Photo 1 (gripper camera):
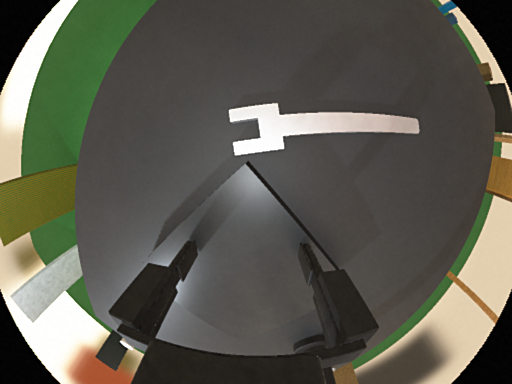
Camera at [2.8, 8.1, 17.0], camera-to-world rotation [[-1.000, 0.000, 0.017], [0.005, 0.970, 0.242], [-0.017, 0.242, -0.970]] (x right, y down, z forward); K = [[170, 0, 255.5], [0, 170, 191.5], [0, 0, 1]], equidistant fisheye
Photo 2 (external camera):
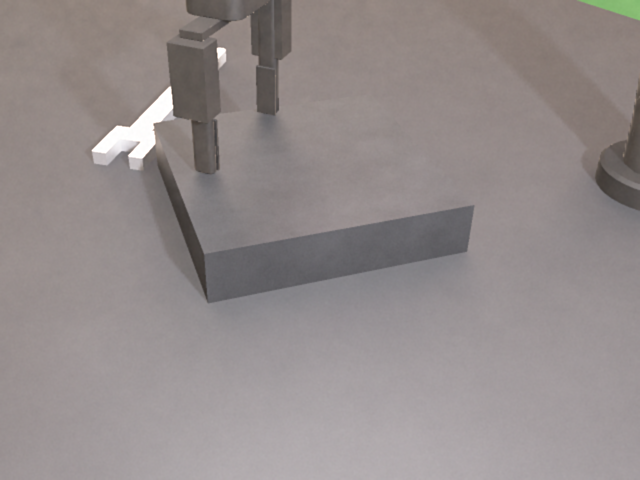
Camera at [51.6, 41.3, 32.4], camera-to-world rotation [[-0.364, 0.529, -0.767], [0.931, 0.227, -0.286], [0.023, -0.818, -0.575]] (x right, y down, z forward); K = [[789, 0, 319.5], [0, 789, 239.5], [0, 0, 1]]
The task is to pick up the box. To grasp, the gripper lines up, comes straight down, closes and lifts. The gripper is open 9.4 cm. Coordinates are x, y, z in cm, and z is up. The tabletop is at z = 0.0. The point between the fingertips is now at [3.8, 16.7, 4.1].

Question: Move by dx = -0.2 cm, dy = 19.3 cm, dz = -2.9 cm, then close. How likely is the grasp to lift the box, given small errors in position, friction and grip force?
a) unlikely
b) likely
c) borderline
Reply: a

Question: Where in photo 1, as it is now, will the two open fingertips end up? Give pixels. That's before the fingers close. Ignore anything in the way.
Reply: [225, 328] and [281, 329]

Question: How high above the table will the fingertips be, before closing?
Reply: 1.2 cm

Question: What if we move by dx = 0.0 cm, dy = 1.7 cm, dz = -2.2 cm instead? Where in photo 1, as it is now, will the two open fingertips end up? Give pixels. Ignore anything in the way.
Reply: [205, 250] and [292, 251]

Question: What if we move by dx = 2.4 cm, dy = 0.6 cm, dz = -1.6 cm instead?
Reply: [182, 242] and [271, 247]

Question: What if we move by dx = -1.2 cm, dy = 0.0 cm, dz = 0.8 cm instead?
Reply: [206, 253] and [313, 254]

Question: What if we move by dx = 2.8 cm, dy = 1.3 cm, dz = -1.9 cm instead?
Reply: [181, 246] and [267, 251]
